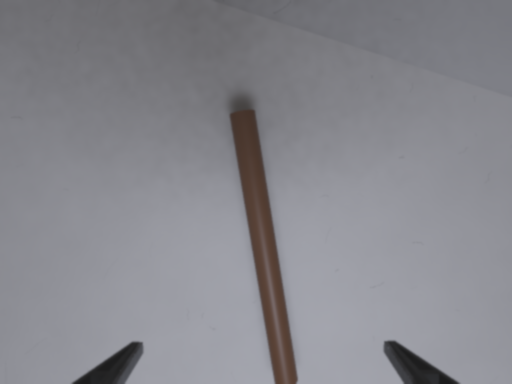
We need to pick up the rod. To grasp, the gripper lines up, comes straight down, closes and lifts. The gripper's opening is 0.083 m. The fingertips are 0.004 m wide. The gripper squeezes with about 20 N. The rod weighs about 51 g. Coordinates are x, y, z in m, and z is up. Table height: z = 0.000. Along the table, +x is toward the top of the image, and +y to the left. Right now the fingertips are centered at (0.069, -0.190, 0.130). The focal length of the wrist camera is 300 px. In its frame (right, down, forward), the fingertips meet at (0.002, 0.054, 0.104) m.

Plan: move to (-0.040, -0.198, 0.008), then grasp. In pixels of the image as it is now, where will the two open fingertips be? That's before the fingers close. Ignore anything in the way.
(218, 381) and (323, 381)

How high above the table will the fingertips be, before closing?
0.008 m

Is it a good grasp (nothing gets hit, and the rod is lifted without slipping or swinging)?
No.
